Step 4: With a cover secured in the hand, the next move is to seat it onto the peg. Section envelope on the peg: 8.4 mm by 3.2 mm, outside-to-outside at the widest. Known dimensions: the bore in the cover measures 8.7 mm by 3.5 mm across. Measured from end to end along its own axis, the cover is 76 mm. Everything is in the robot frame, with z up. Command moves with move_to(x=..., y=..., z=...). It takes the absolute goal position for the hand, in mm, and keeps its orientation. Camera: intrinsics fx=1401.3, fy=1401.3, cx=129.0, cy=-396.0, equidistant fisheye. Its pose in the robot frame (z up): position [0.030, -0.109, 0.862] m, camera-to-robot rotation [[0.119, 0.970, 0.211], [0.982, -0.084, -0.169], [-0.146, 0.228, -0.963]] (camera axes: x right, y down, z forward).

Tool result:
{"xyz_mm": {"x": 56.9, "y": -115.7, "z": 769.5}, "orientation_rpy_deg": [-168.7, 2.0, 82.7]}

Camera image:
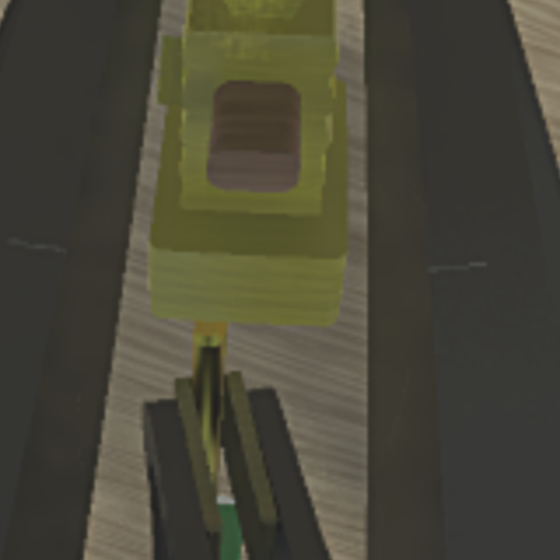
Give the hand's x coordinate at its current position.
56.9
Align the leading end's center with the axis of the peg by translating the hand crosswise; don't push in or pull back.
move_to(x=54.5, y=-119.1, z=759.6)
